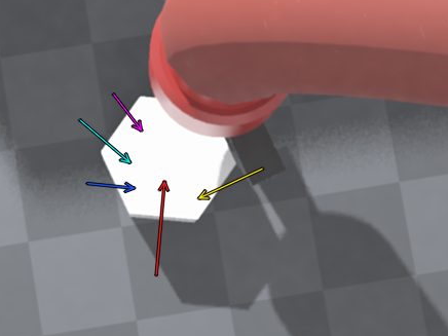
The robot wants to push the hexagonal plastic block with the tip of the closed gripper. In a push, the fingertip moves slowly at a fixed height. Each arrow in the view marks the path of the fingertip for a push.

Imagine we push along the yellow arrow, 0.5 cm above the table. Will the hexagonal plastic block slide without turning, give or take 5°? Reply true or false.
false
